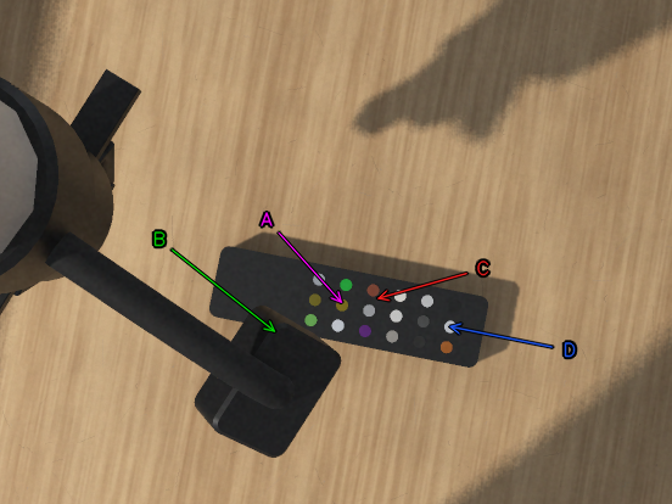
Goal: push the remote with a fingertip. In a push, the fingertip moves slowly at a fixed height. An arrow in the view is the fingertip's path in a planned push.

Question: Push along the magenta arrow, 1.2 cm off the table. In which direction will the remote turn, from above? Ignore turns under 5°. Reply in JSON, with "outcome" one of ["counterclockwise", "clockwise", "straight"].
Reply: {"outcome": "counterclockwise"}
